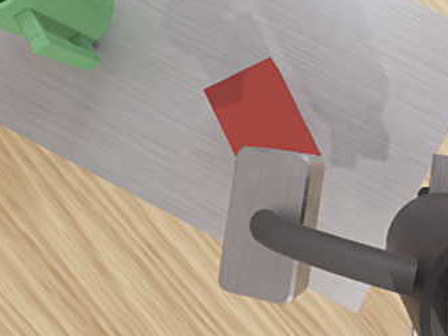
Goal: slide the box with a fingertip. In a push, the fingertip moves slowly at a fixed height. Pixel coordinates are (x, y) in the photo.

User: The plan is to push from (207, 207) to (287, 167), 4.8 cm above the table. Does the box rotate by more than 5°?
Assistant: Yes

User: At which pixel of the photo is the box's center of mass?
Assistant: (266, 124)

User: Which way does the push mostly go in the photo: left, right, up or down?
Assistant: right
